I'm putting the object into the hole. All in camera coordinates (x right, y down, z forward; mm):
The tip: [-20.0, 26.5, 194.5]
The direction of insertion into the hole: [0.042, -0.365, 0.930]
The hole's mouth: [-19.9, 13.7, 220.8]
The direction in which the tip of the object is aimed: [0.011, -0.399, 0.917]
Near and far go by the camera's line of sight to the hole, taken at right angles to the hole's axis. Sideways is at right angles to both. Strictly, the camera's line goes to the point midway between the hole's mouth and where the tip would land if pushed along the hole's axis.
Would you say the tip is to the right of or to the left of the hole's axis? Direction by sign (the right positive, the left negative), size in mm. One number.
1.7

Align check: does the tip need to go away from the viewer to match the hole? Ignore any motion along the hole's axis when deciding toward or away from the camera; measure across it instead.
no

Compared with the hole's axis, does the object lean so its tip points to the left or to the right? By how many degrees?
left, 2°

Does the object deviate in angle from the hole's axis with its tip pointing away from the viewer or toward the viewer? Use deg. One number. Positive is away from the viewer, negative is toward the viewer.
-2
